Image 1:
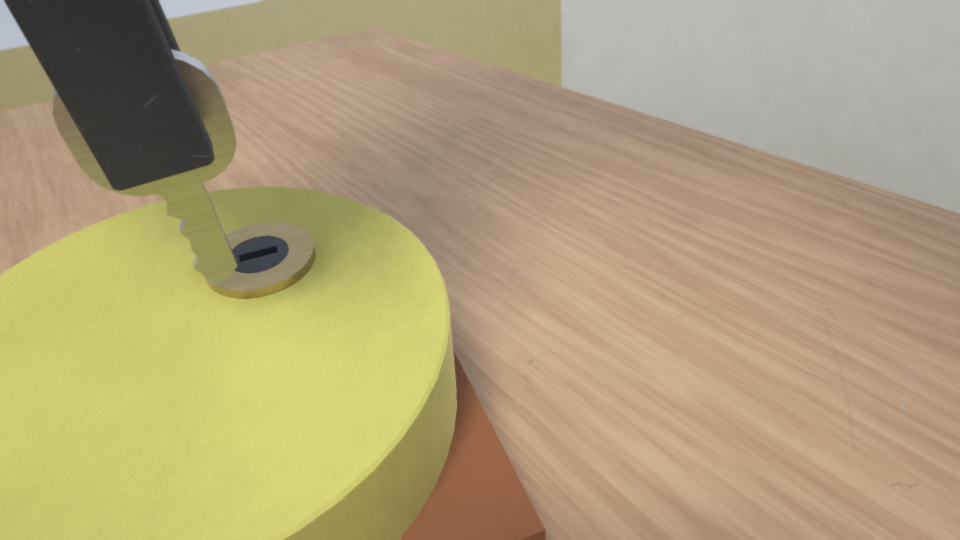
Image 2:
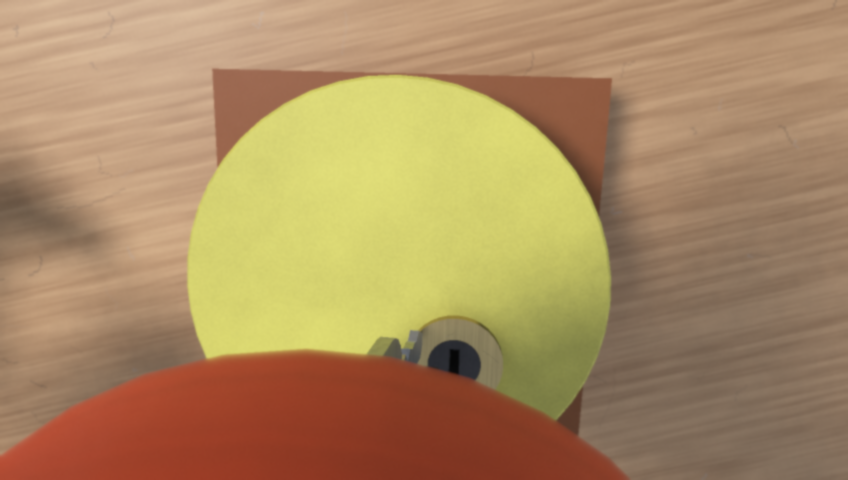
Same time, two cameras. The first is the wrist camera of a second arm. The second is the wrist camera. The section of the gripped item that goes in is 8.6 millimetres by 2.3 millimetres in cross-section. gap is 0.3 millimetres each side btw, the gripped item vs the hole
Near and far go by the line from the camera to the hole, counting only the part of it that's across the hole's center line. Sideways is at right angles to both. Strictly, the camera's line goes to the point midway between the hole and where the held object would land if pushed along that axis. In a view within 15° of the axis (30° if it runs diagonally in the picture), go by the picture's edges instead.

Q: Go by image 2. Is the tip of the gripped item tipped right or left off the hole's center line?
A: Right
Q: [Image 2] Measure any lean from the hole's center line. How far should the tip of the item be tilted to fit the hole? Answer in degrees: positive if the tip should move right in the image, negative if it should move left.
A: -7°
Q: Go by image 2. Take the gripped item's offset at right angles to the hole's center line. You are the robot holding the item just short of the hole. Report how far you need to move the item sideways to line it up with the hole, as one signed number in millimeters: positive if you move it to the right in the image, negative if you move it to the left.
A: +10.3 mm
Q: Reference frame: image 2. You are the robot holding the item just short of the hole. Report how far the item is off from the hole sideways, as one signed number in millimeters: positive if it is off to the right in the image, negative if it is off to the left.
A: -10.3 mm
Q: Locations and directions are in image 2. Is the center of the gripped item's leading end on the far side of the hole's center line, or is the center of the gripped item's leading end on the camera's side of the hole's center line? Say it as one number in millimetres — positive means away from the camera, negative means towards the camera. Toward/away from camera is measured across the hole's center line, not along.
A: -7.8
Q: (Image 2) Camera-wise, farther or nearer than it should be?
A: Nearer
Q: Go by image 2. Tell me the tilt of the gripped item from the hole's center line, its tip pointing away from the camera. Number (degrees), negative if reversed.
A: 1
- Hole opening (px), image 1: [258, 253]
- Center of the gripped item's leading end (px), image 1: [221, 277]
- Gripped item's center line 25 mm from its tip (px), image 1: [181, 191]
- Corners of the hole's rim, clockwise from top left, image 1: [238, 255], [276, 245], [278, 252], [239, 262]
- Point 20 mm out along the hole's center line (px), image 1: [234, 184]
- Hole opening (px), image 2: [454, 364]
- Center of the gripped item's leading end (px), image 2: [418, 337]
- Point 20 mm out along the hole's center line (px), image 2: [452, 400]
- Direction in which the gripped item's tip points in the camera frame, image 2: [0.19, -0.20, 0.96]
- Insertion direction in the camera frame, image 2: [0.07, -0.23, 0.97]
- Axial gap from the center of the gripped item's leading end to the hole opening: 3.2 mm
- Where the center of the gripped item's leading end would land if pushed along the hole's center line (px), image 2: [419, 333]
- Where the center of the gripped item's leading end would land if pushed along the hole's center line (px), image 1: [225, 287]
